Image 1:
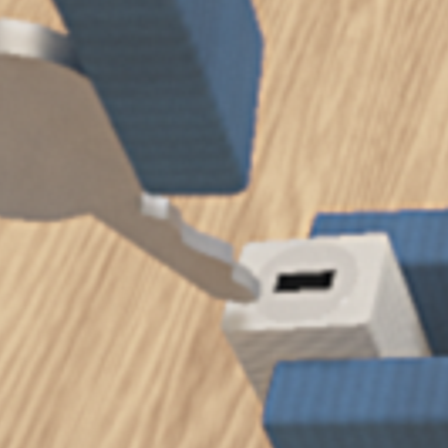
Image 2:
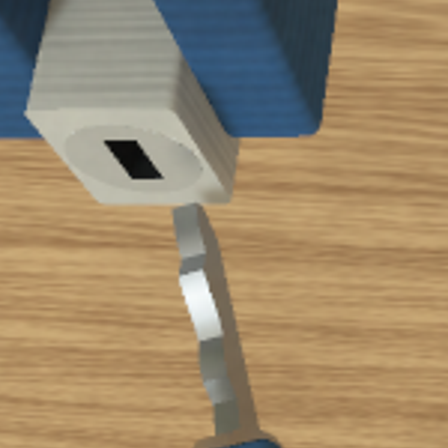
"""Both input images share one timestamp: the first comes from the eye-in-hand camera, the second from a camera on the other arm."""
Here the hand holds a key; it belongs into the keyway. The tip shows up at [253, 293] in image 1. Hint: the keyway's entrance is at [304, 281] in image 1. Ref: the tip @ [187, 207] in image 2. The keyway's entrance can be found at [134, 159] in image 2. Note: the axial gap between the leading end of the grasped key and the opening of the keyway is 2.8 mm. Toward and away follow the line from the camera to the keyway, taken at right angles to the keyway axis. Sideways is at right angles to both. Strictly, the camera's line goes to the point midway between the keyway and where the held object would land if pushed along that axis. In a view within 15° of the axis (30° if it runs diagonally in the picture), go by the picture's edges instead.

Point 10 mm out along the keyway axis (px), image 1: [274, 215]
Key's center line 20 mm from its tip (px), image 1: [124, 202]
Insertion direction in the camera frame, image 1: [0.19, 0.60, 0.78]
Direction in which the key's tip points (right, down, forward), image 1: [0.46, 0.35, 0.82]
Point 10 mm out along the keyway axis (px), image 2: [116, 257]
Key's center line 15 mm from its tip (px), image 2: [221, 361]
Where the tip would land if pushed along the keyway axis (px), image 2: [191, 181]
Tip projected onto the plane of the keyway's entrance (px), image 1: [262, 310]
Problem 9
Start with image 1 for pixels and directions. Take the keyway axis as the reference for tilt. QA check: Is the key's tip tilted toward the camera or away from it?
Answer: The tip is tilted 5° away from the camera.
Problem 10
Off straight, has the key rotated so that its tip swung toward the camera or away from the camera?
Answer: Away from the camera
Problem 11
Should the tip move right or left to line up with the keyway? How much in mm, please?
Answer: 5.4 mm right
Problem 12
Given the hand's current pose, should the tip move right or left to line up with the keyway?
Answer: Right
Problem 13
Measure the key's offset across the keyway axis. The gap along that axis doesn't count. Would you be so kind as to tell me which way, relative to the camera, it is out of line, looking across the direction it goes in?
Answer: Toward the camera
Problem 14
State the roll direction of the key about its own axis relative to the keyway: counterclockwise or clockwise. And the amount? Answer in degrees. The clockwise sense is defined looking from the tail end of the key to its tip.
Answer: 4 degrees counterclockwise
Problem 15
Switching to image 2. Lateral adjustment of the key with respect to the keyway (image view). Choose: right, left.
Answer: Left
